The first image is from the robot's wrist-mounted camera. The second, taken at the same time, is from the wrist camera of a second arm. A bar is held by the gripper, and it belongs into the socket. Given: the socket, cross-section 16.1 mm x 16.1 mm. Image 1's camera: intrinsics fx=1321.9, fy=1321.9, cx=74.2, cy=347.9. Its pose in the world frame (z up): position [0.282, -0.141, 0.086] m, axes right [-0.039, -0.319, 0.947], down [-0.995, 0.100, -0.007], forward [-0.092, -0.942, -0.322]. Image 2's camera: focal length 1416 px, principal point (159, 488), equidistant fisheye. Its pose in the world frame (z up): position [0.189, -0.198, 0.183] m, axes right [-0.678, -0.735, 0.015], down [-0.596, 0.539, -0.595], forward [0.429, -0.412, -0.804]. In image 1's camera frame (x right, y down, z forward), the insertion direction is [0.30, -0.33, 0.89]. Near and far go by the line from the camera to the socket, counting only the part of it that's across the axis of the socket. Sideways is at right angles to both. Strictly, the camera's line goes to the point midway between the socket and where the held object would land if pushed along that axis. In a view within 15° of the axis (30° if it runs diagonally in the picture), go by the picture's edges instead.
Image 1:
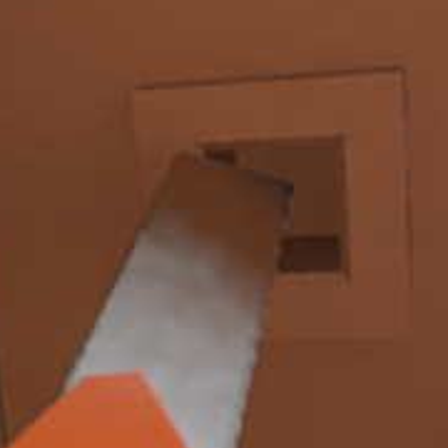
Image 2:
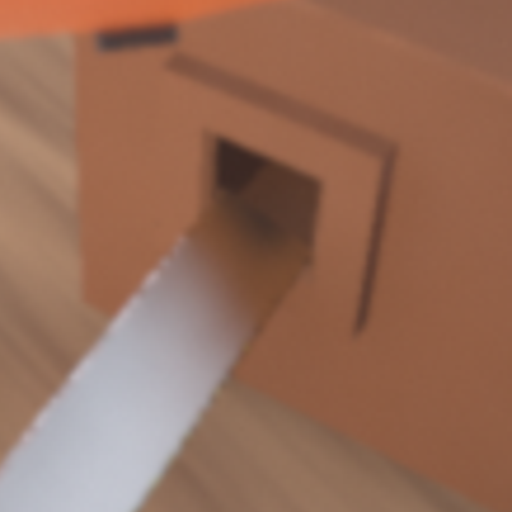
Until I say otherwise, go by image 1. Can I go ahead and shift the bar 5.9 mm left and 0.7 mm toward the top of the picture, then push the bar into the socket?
No. That move goes the wrong way. Tilt the bar's back end 5° left and 6° toward the top of the picture, pivoting on its tip. Roll it 21° counterclockwise, as seen from its back end. Shift the bar 5.9 mm right and 0.7 mm toward the top of the picture. Then guide it straight in.
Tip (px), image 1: (218, 222)
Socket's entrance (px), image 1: (271, 214)
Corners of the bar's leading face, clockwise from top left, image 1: (175, 148), (295, 183), (260, 292), (145, 258)
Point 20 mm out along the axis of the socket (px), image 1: (240, 258)
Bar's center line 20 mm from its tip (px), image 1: (196, 286)
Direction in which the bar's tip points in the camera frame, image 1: [0.22, -0.43, 0.87]
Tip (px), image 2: (245, 252)
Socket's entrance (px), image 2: (259, 207)
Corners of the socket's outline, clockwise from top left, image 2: (210, 138), (317, 185), (306, 275), (205, 228)
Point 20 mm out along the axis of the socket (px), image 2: (177, 296)
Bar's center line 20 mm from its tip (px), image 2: (179, 341)
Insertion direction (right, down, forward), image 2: [0.55, -0.67, 0.50]
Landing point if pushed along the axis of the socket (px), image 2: (256, 240)
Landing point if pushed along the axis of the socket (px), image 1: (223, 216)

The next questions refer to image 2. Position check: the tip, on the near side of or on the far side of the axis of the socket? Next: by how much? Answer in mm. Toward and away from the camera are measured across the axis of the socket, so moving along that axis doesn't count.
5.3 mm to the far side

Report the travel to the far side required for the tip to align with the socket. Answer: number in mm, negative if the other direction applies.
-5.3
